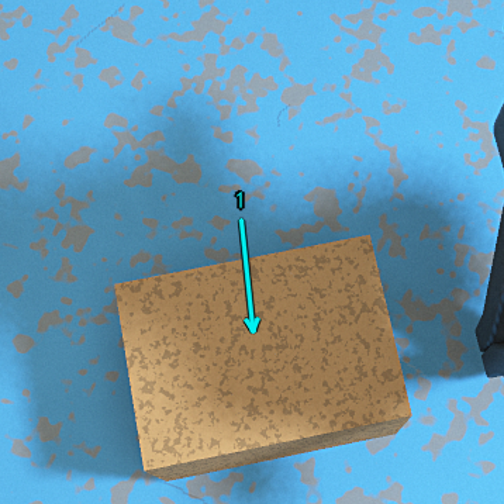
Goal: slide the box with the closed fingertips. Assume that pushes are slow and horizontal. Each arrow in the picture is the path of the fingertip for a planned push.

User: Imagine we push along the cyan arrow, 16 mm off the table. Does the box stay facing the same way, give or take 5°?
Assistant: Yes.
